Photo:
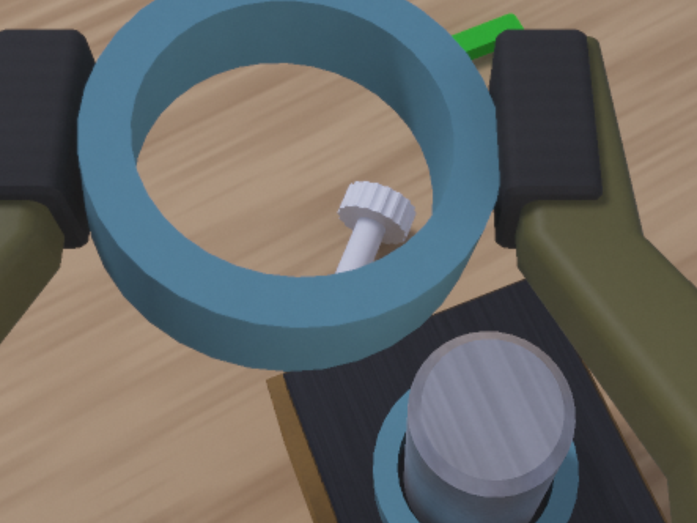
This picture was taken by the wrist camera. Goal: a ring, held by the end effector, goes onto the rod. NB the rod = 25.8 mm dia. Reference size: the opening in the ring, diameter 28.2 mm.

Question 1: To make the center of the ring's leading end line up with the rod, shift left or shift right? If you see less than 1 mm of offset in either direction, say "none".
Right

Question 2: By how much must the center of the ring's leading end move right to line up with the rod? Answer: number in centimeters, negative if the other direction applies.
2.6

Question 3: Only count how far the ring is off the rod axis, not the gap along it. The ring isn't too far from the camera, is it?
No, it isn't.

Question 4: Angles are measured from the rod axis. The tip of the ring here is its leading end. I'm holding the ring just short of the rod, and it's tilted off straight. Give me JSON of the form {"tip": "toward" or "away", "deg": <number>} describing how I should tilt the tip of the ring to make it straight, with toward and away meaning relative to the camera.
{"tip": "away", "deg": 3}

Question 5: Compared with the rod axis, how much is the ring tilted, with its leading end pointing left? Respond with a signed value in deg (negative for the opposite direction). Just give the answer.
9

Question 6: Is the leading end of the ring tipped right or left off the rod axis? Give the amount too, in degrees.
9° left

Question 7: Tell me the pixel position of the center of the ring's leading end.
[286, 185]

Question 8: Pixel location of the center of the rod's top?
[492, 407]

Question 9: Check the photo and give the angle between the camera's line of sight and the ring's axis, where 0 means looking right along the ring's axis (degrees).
30

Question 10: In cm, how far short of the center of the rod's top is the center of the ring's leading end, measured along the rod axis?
7.5 cm

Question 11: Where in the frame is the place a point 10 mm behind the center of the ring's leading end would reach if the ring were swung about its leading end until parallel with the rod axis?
[277, 132]

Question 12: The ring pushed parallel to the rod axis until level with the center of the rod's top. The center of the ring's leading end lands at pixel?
[323, 411]

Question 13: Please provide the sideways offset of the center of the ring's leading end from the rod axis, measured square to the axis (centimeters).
2.6
